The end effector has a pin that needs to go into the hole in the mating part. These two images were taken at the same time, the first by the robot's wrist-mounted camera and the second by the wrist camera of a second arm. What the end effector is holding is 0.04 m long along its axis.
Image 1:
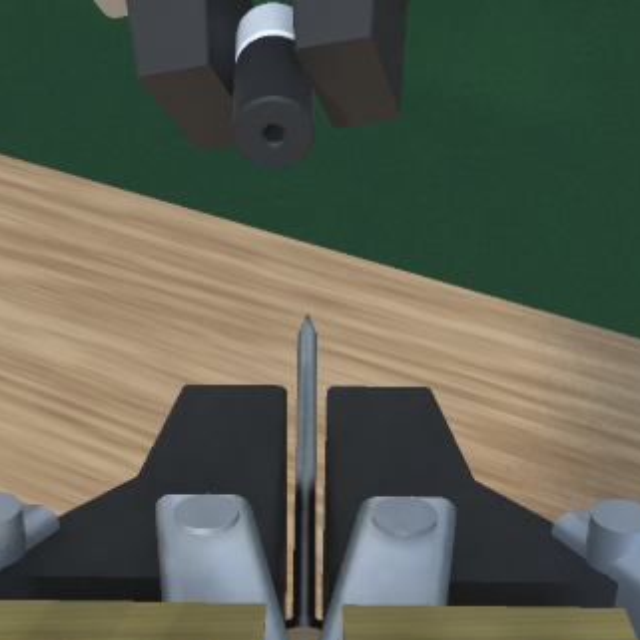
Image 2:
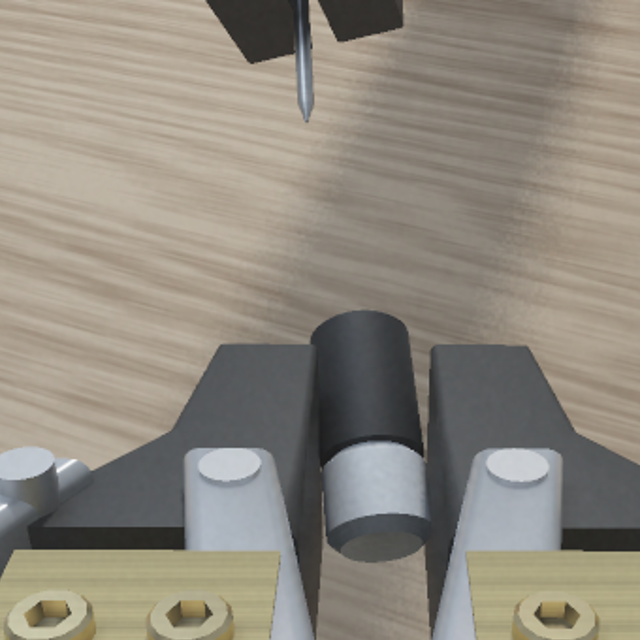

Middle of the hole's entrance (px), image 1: x=273, y=135
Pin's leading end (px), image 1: x=307, y=315
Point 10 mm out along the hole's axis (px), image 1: x=273, y=183
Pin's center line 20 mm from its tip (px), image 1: x=305, y=460
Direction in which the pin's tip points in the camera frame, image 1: [0.02, -0.80, 0.60]
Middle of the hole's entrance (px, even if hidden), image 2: x=358, y=336
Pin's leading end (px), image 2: x=306, y=122
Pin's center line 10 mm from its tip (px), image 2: x=303, y=63
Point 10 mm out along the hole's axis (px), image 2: x=350, y=259
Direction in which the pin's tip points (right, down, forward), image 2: [0.07, 0.89, -0.45]
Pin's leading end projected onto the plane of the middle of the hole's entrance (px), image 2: x=327, y=347
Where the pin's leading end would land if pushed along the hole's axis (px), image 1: x=303, y=141
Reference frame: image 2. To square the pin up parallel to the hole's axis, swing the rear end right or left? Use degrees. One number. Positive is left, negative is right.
2
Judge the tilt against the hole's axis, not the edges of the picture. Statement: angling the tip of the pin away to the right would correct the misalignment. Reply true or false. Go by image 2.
true
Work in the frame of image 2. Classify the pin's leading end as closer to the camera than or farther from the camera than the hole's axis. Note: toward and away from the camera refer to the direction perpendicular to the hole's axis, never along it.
Farther
